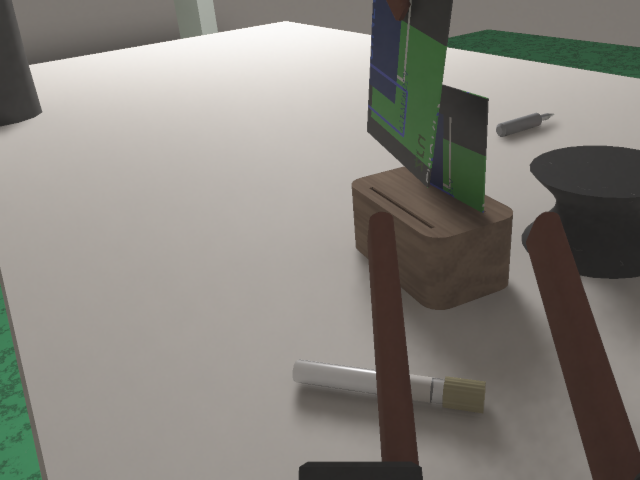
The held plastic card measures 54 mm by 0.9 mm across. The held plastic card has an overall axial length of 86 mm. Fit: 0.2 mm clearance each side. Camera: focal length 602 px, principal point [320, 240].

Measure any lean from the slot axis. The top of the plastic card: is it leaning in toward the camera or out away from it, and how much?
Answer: In toward the camera, 11 degrees

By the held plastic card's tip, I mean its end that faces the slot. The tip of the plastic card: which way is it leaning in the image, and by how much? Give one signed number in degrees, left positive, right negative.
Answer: 6°

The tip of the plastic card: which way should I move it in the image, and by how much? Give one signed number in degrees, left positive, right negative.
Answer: -6°

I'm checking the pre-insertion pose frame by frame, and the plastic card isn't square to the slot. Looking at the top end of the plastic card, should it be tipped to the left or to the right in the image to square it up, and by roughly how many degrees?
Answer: To the left, about 6°

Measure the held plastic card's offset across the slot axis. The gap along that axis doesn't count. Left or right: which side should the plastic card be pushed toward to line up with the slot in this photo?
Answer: right

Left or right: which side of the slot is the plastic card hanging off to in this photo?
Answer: left
